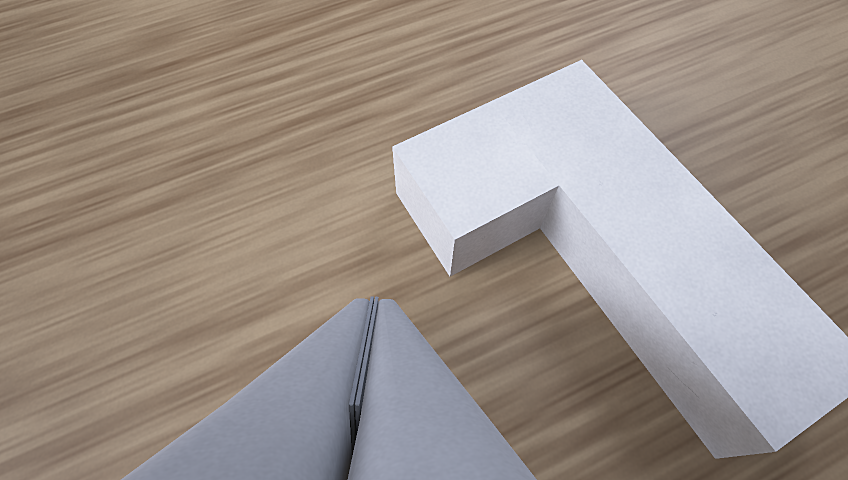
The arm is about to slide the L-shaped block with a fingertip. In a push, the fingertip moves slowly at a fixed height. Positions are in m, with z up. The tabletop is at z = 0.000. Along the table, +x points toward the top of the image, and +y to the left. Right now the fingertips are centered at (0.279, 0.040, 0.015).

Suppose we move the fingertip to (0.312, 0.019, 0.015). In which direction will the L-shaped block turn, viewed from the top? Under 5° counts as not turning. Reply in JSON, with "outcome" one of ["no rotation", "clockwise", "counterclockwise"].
{"outcome": "clockwise"}

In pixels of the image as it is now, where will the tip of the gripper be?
(473, 189)

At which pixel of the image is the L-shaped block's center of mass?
(601, 228)

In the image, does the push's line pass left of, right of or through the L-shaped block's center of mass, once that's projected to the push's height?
Left of it

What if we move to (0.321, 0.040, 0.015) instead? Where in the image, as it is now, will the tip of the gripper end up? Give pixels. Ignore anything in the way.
(382, 157)
